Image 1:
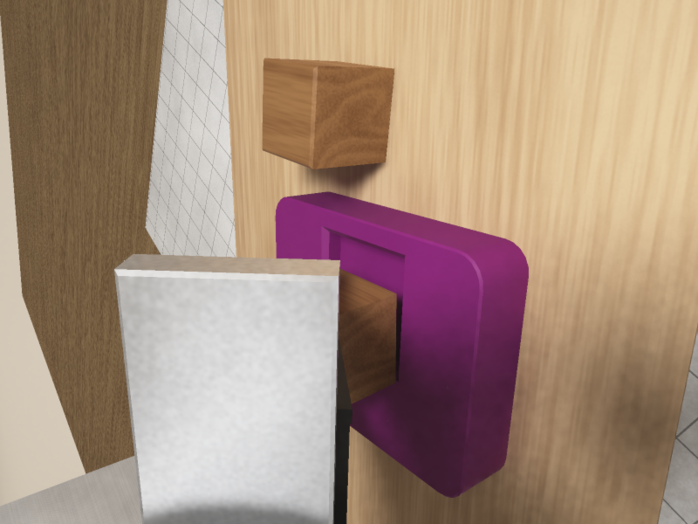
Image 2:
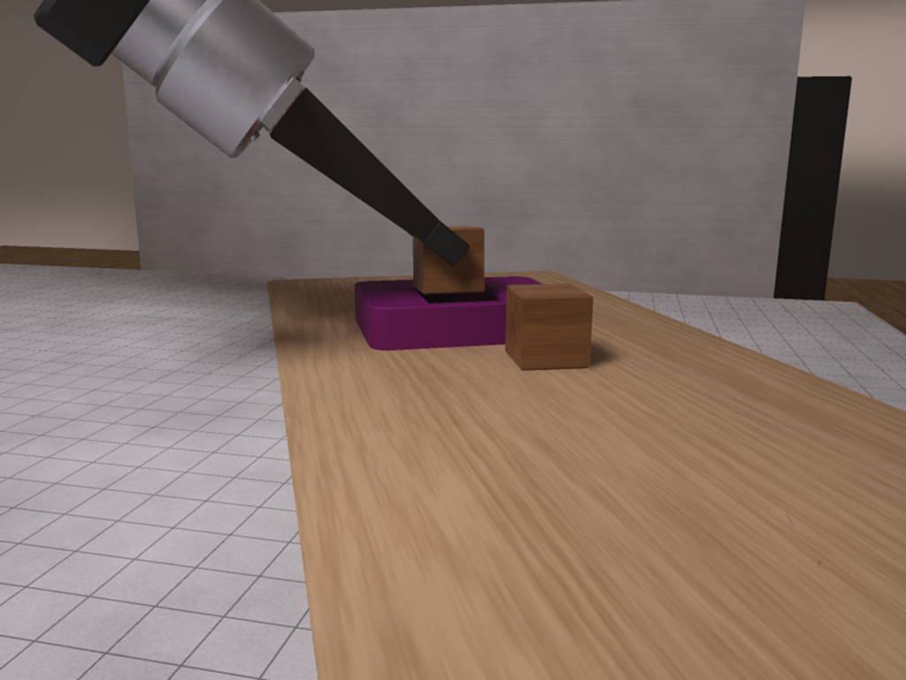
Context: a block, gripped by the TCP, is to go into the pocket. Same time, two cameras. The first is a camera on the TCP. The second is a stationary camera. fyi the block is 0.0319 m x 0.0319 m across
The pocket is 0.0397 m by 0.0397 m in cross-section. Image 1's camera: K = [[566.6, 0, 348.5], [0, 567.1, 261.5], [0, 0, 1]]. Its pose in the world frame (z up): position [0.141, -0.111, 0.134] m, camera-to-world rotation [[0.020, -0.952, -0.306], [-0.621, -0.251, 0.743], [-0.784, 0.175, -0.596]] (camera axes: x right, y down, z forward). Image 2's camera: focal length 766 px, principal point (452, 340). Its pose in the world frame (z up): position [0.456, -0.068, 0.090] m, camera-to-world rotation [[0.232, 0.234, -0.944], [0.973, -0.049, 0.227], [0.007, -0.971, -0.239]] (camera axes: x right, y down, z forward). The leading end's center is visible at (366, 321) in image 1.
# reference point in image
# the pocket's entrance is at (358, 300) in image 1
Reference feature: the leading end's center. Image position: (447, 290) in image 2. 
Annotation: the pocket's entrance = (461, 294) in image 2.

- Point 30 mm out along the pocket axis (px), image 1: (284, 320)
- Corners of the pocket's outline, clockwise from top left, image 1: (324, 232), (400, 259), (394, 374), (324, 332)
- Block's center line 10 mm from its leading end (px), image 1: (342, 330)
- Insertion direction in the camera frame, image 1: [0.78, -0.18, 0.60]
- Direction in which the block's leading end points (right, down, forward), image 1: [0.78, -0.23, 0.57]
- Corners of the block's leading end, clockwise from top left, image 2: (415, 288), (468, 286), (482, 293), (425, 294)
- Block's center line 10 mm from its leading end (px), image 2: (447, 272)
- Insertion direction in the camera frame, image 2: [-0.01, 0.97, 0.24]
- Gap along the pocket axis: 1.1 mm
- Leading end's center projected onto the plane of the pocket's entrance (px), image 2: (447, 292)
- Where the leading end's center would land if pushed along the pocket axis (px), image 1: (368, 320)

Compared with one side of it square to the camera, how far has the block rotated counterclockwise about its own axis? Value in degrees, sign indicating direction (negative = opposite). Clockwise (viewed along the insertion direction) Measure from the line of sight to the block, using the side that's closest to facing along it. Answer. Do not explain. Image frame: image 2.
+12

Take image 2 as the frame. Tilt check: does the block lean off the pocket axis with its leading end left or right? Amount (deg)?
Right, 1°

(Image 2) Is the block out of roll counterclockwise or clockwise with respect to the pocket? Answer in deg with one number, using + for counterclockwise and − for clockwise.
-1

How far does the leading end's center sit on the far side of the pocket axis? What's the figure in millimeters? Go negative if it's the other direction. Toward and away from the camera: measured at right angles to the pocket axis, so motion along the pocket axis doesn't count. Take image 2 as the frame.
+4.2

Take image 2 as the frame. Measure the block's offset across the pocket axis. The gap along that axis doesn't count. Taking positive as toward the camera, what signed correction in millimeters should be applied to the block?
+4.2 mm

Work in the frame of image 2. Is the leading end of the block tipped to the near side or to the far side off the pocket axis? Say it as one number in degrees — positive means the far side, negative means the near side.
-3

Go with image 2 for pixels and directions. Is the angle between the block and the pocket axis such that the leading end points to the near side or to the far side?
Near side
